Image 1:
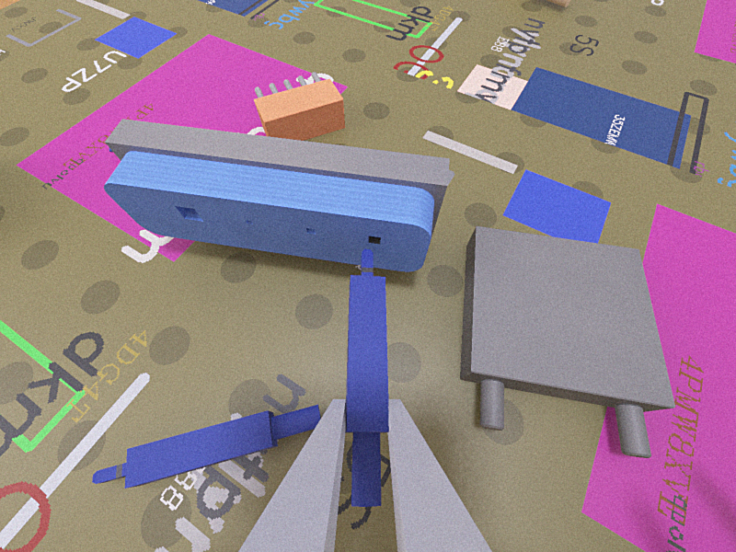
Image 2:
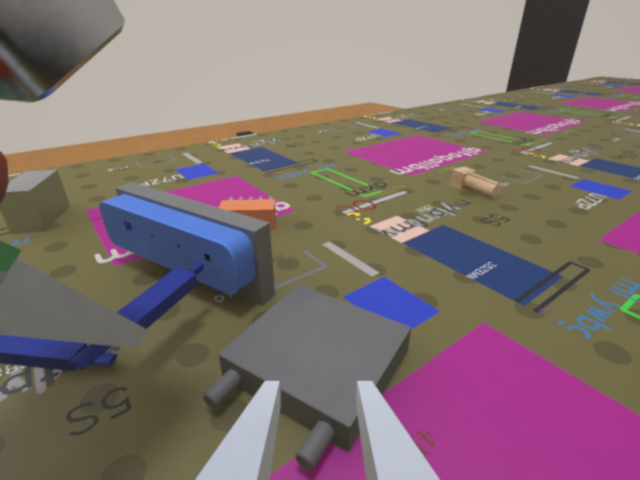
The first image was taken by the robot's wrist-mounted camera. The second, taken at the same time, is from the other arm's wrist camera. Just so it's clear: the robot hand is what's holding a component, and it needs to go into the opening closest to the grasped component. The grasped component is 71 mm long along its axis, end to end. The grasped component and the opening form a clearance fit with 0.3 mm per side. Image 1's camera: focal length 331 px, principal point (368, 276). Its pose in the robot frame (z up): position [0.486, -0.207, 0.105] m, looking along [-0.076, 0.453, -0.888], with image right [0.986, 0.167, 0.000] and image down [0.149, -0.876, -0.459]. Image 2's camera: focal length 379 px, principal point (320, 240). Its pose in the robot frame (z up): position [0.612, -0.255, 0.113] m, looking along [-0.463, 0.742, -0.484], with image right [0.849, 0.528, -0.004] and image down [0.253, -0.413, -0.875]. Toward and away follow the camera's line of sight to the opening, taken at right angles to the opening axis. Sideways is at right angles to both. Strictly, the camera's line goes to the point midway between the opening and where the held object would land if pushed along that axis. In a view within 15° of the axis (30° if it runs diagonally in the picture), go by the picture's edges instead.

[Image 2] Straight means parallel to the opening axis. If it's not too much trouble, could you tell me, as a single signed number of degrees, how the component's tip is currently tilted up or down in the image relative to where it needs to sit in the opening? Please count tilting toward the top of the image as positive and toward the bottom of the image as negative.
+5.9°
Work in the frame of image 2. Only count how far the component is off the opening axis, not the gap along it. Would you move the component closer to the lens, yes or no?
Yes
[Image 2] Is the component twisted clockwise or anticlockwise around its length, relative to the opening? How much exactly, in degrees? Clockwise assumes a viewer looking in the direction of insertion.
Can't tell exactly from this view: somewhere between 16.0 degrees clockwise and 12.0 degrees anticlockwise. I'd look again from closer, or from another side.
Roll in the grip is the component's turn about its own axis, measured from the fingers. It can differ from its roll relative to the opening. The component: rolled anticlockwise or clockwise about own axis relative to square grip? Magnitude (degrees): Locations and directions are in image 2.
Hard to tell from this view: somewhere between 17.0 degrees clockwise and 10.0 degrees anticlockwise. I'd look again from closer, or from another side.
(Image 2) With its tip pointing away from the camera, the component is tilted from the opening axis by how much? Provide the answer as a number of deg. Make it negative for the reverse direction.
7.6
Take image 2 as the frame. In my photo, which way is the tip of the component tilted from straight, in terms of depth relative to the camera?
Away from the camera
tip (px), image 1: (366, 250)
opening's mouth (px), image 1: (374, 240)
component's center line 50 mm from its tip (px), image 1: (366, 410)
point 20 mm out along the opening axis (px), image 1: (363, 295)
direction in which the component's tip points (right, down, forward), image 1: [0.00, -0.89, 0.46]
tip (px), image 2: (202, 264)
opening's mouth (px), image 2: (207, 257)
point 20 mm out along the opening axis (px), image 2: (175, 276)
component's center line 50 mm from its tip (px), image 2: (123, 327)
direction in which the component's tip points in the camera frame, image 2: [0.38, -0.45, 0.81]
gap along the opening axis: 2.2 mm
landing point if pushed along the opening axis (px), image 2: (205, 262)
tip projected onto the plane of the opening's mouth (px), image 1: (368, 245)
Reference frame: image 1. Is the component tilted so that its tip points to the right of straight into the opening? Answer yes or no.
no
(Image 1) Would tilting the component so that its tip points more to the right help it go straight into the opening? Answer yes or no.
yes
